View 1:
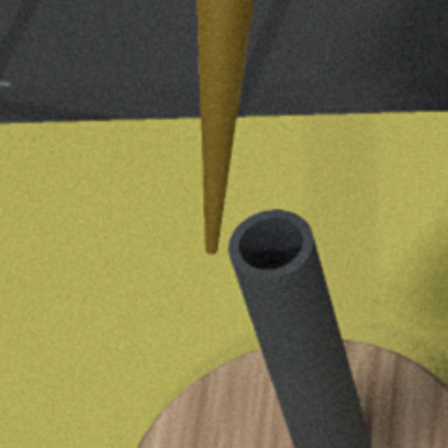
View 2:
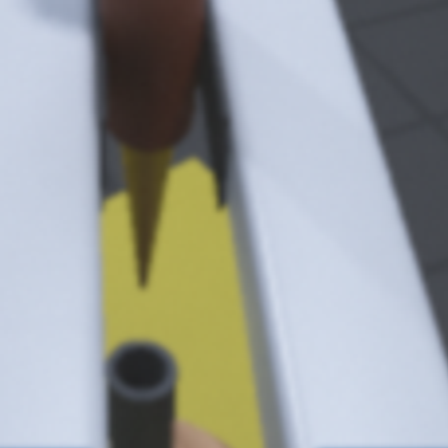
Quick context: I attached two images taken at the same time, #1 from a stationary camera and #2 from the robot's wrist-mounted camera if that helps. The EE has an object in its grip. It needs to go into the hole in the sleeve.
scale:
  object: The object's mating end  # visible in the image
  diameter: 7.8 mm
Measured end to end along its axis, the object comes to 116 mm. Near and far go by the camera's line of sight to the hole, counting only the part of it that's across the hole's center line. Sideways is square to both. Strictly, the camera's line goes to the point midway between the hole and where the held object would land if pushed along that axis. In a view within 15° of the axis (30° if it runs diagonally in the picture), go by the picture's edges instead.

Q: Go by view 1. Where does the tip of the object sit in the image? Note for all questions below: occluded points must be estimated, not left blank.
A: (211, 250)
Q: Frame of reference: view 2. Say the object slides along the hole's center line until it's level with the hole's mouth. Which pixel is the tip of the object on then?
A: (141, 323)
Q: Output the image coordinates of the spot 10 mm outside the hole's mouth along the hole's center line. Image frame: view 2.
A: (142, 322)
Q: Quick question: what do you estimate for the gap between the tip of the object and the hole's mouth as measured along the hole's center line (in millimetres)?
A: 8.4 mm
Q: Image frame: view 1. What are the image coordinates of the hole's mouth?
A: (270, 243)
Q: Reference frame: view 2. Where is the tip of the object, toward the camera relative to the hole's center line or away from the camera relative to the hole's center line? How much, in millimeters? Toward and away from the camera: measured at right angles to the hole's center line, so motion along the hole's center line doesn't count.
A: Away, 8.7 mm
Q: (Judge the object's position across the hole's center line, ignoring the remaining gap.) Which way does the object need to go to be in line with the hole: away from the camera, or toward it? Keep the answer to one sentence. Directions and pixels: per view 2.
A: It needs to go toward the camera.
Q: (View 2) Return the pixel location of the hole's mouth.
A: (141, 368)
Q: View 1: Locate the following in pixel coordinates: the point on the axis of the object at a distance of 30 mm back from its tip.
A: (222, 55)
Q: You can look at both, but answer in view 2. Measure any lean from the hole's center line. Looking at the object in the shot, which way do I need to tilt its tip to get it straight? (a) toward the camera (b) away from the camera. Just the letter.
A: a
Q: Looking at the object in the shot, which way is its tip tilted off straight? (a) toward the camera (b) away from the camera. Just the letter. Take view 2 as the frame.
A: b
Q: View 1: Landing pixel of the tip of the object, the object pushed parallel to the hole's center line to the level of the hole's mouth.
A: (224, 288)
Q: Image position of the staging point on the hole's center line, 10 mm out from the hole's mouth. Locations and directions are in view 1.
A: (256, 198)
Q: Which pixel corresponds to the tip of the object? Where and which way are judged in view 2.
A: (142, 285)
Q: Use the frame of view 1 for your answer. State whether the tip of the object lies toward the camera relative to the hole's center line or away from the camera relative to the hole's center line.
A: Toward
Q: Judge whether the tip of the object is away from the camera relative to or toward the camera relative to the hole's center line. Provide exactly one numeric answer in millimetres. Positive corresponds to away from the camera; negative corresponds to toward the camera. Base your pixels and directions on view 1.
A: -4.6
